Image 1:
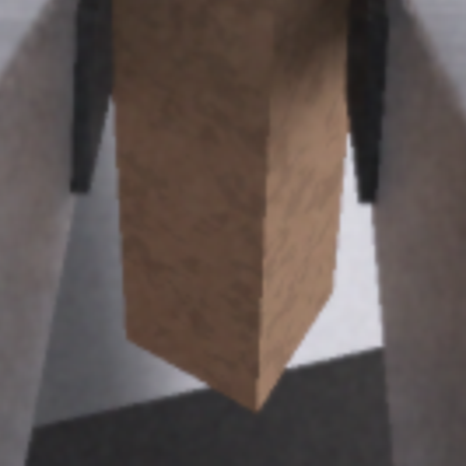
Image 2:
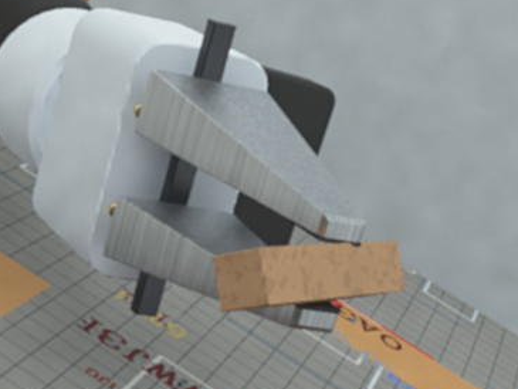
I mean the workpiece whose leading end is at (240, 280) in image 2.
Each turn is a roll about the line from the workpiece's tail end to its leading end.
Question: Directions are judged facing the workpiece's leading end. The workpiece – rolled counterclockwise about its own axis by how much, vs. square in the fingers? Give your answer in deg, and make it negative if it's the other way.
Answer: +29
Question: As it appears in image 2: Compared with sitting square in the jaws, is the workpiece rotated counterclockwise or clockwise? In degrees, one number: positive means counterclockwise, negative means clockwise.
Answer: +29
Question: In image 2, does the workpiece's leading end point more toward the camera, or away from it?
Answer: toward
